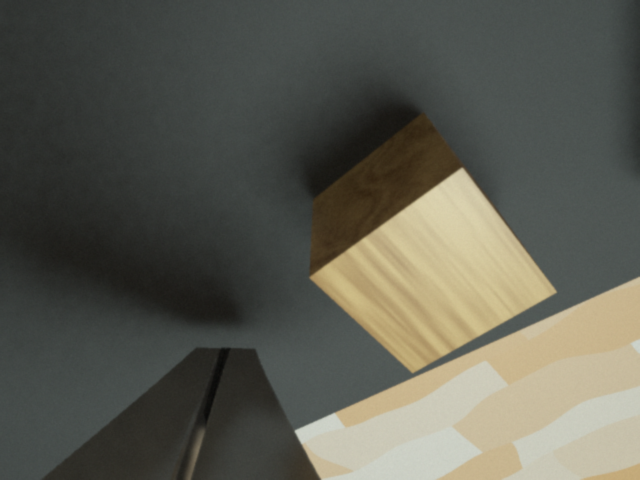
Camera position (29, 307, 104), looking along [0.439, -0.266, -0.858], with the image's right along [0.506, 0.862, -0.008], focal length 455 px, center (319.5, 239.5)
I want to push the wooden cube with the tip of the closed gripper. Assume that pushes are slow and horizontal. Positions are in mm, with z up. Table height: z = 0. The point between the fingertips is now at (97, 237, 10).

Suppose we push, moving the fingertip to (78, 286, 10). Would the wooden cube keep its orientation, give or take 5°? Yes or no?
No

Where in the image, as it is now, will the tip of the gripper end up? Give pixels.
(351, 229)
